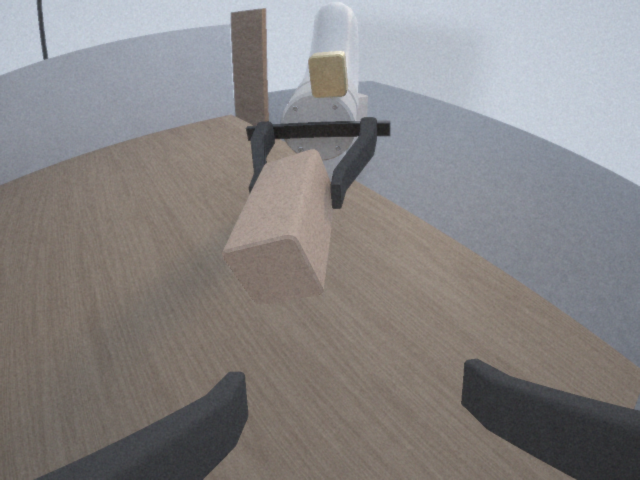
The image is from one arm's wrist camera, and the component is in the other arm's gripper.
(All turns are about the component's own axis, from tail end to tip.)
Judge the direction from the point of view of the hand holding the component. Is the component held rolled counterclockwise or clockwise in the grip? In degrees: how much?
clockwise, 16 degrees

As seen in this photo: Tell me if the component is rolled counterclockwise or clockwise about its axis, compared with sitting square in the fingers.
counterclockwise

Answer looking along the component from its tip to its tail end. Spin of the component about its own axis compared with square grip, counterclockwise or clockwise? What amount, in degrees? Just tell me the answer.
counterclockwise, 16 degrees

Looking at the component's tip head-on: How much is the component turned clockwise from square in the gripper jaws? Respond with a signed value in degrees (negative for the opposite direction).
-16
